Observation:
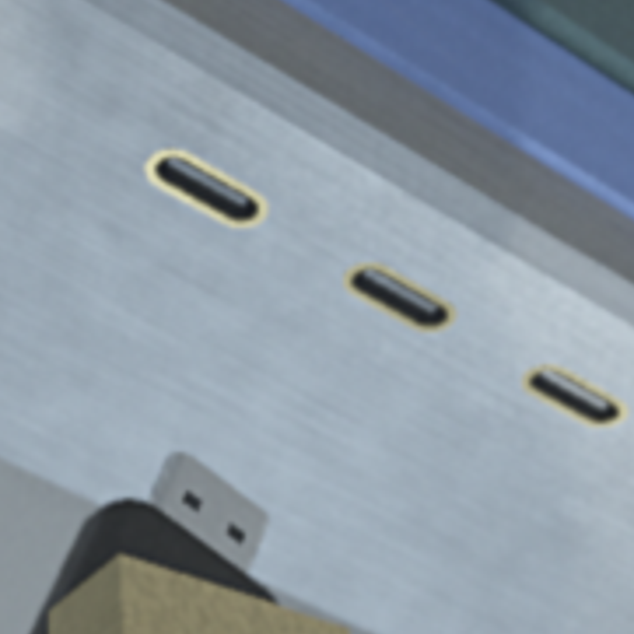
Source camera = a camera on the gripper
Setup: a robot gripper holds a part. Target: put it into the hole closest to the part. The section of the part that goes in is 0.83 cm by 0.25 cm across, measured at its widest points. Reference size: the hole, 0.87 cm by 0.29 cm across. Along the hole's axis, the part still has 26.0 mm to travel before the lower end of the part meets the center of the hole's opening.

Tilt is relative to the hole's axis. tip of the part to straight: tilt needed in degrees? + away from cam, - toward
-4.5°
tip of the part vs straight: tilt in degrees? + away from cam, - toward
+4.5°
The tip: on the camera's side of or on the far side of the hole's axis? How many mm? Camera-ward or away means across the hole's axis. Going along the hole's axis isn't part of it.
0 mm
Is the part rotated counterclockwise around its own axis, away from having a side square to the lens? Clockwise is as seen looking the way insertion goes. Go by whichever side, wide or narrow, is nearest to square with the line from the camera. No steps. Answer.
no
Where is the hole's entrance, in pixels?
(207, 189)
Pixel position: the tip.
(219, 488)
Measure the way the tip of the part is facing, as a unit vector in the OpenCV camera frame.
[0.35, -0.75, 0.56]
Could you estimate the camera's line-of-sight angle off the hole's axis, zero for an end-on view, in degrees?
45.7
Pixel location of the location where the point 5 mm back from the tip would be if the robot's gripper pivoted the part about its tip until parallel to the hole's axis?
(211, 551)
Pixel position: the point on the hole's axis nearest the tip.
(167, 478)
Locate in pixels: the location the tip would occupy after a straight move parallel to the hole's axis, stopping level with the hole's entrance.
(254, 198)
